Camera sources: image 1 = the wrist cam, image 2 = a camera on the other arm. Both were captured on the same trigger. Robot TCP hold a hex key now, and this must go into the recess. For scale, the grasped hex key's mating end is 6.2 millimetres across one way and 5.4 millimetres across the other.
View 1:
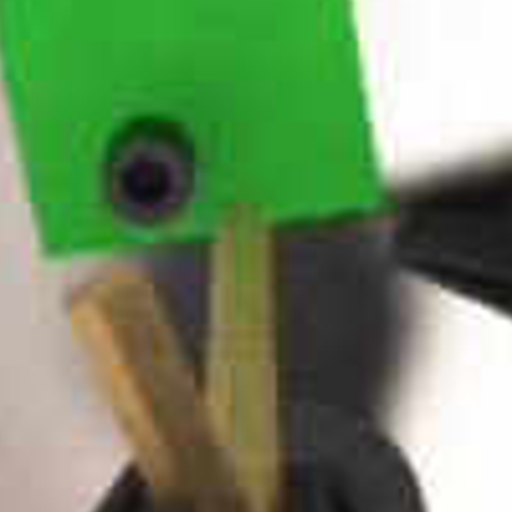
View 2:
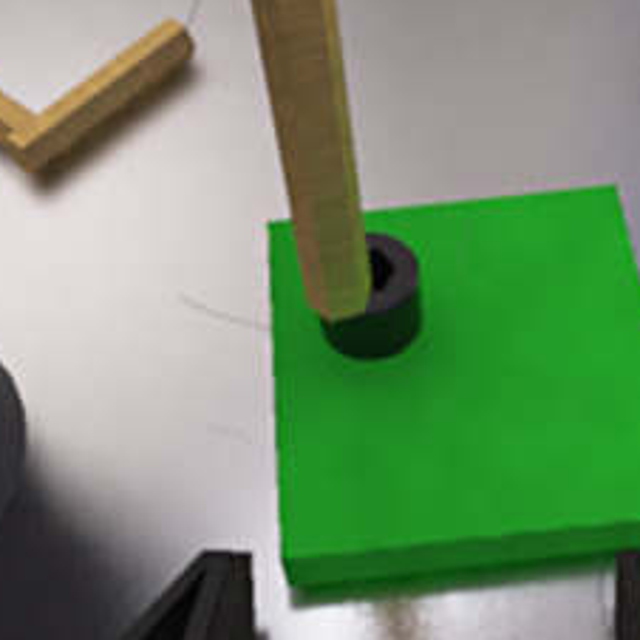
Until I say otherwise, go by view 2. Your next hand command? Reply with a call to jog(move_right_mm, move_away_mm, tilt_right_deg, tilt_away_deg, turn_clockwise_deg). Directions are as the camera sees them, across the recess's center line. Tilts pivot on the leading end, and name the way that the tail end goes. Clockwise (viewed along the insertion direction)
jog(2.9, 10.8, 0, 0, 12)
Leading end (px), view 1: (242, 217)
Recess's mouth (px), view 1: (146, 182)
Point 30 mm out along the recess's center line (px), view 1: (131, 284)
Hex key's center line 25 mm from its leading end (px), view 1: (241, 311)
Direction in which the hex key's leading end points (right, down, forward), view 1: [0.01, -0.31, 0.95]
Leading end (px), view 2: (339, 297)
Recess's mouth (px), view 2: (365, 271)
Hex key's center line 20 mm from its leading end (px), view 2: (316, 148)
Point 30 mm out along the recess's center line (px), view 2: (338, 57)
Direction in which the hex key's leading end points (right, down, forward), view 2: [0.04, 0.62, 0.79]
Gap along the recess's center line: 10.4 mm
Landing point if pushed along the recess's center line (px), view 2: (349, 360)
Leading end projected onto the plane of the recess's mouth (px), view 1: (242, 185)

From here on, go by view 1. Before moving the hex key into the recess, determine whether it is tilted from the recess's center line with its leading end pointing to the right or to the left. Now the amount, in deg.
0°
